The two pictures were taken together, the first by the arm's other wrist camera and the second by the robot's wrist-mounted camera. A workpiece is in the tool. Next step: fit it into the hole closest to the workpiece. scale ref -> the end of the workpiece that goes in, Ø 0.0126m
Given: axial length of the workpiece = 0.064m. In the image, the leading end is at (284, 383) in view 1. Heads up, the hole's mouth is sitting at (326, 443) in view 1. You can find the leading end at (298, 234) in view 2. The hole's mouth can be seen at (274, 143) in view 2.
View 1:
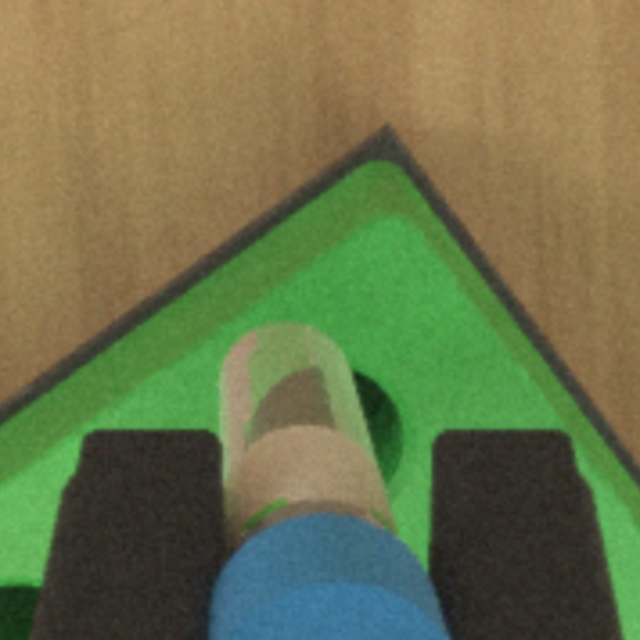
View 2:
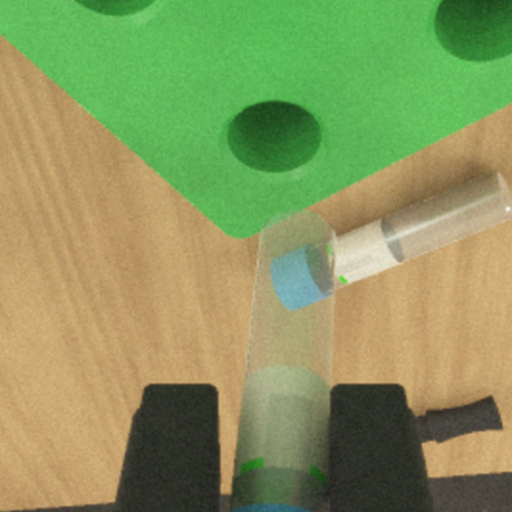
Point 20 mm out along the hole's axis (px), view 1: (326, 511)
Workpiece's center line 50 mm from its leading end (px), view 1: (319, 601)
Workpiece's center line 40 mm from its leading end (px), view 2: (283, 442)
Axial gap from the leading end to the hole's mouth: 11.8 mm
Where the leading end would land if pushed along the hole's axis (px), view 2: (297, 185)
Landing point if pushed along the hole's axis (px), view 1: (287, 351)
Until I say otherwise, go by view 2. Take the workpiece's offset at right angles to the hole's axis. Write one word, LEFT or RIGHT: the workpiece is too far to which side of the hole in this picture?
RIGHT
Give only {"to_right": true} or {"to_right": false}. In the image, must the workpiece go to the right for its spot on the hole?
{"to_right": false}
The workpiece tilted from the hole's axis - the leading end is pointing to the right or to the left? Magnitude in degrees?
Right, 4.0°
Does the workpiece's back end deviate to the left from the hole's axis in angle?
Yes
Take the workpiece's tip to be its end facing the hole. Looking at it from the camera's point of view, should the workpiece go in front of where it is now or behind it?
front
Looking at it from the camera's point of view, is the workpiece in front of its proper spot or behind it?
behind
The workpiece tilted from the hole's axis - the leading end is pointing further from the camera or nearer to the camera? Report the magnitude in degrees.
Further, 1.3°
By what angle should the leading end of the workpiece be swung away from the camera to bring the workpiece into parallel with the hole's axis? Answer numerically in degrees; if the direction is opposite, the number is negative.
-1.3
